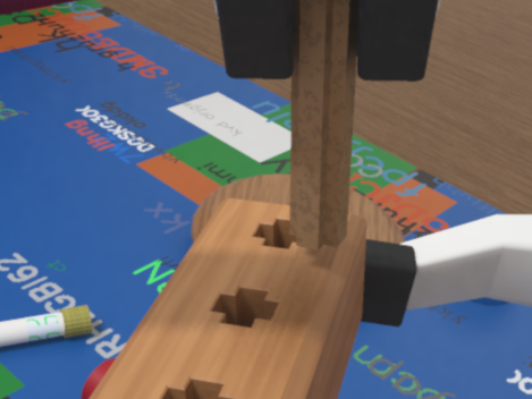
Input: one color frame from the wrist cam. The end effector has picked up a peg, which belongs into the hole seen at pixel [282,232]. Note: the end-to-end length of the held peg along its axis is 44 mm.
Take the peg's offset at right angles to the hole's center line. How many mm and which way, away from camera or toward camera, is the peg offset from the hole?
6.8 mm toward the camera.
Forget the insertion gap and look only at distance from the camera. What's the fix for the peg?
Move it away from the camera.
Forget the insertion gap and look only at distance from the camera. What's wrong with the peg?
Too close to the camera.
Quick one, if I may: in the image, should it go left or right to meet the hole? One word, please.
left
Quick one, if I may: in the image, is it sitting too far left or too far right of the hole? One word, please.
right
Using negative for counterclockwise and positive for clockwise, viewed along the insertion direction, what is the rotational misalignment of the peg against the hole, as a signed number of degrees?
+12°
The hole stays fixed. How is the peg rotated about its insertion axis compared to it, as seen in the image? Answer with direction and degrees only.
clockwise 12 degrees
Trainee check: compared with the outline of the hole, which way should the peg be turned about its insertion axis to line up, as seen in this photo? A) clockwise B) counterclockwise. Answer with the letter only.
B
